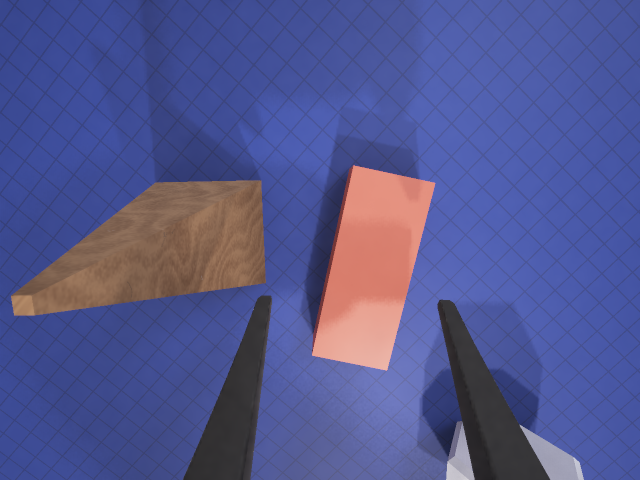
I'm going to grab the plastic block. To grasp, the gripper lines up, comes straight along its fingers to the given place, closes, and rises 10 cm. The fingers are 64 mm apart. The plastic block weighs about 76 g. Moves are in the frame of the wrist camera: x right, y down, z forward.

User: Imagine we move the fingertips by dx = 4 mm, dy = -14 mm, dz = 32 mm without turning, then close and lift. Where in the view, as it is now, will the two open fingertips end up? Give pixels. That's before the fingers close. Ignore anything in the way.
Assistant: (289, 256) and (422, 260)

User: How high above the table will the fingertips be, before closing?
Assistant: 20 mm

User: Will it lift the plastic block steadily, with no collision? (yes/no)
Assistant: yes
